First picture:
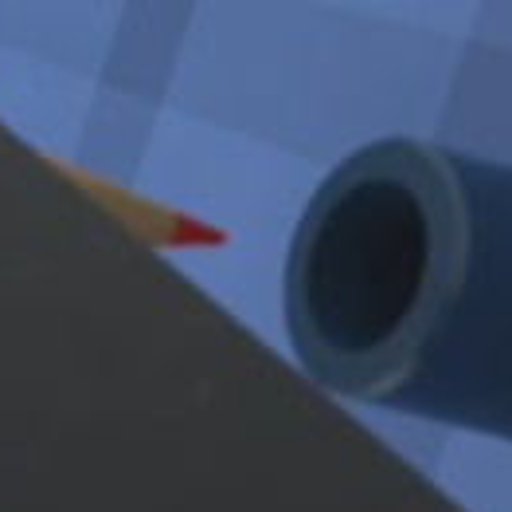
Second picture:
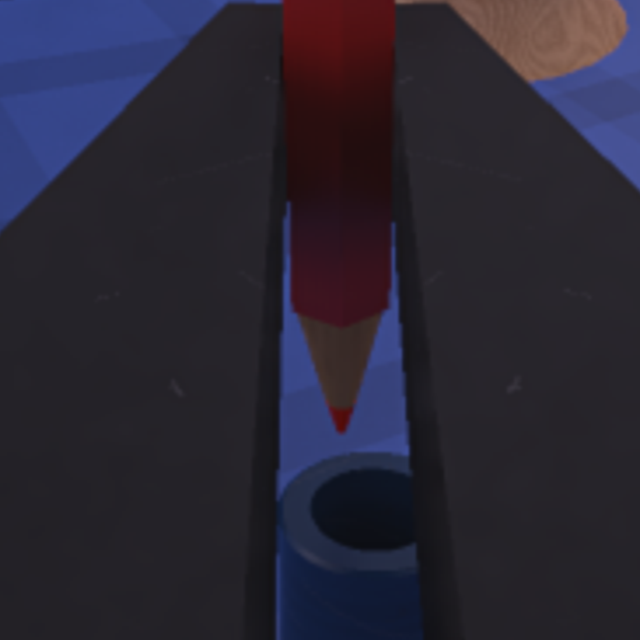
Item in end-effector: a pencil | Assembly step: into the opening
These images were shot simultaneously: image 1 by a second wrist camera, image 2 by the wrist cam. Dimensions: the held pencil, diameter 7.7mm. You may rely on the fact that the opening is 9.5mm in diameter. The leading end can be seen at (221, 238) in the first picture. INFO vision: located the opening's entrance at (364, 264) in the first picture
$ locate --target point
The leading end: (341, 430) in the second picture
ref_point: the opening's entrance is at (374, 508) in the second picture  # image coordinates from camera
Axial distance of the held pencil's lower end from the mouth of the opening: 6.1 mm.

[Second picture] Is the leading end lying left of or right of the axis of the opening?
left

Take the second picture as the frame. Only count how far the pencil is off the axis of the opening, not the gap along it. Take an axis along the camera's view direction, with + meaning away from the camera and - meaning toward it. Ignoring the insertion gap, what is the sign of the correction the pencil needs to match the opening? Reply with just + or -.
-

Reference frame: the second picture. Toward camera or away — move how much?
2.5 mm toward the camera.

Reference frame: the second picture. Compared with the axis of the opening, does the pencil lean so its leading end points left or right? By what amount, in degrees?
right, 1.4°

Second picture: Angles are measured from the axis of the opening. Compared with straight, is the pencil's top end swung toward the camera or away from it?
The top end is swung toward the camera.

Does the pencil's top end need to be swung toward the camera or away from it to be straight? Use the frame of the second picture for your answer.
The top end needs to be swung away from the camera.
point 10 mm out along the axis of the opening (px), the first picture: (193, 219)
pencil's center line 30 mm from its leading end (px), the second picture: (337, 102)
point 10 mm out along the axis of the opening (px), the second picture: (377, 414)
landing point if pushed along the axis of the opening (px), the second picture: (340, 486)
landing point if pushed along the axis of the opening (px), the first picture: (321, 265)

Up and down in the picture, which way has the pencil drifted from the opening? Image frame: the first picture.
Down
